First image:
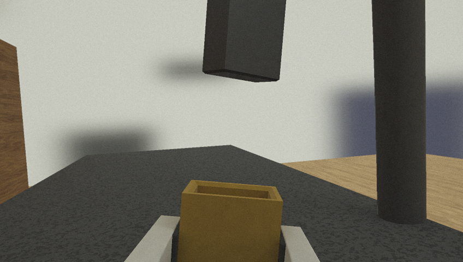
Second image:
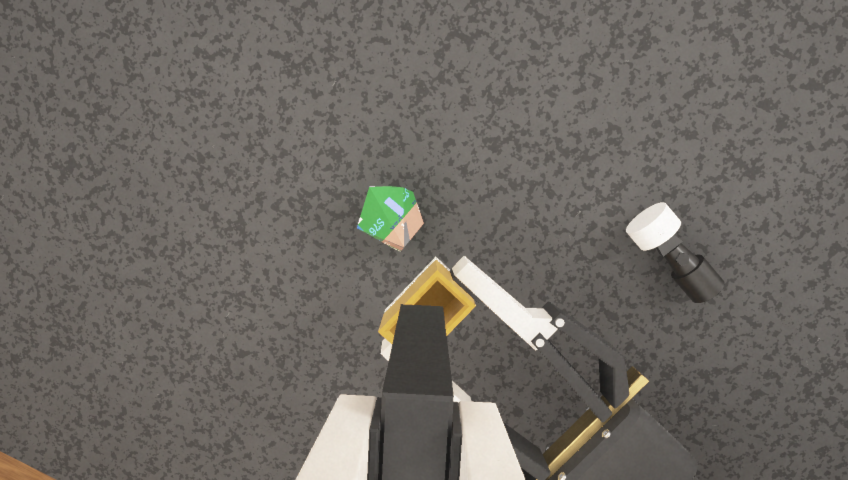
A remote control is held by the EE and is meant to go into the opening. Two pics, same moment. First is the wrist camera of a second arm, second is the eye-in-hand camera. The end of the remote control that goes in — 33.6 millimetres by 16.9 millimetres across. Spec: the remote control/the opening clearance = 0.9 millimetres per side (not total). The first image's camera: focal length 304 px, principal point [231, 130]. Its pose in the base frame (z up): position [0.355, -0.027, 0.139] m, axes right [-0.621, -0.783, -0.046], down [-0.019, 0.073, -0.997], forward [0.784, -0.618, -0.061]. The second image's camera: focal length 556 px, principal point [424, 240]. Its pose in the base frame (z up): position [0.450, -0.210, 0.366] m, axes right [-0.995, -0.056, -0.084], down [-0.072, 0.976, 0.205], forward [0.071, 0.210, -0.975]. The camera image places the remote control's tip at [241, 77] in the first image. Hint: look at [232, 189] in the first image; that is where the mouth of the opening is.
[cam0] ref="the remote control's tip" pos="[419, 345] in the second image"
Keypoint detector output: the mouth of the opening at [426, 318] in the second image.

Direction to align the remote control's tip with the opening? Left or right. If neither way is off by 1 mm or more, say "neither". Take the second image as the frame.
Right

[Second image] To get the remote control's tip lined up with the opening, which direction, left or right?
Right

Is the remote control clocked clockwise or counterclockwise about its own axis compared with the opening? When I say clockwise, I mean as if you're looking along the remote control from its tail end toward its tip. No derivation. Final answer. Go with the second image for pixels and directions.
Counterclockwise

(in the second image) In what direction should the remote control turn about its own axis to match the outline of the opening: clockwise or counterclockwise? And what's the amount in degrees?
Clockwise, 40°

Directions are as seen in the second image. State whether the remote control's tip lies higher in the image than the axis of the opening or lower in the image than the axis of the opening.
Higher
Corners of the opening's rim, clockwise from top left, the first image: [197, 182], [268, 187], [272, 198], [192, 191]
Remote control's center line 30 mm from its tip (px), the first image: [246, 13]
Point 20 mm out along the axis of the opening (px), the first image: [236, 147]
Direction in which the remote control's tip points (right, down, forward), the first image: [-0.08, 1.00, 0.06]
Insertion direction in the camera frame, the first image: [-0.08, 1.00, 0.06]
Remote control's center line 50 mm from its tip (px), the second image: [417, 392]
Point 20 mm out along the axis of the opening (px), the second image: [426, 329]
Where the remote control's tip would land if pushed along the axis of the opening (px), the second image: [421, 313]
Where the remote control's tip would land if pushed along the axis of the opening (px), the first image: [233, 187]

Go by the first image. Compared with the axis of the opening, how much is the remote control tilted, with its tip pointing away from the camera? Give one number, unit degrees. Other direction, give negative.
0

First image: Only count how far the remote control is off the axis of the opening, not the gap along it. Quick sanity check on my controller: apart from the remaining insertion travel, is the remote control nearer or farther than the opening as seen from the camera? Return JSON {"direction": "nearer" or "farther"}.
{"direction": "farther"}
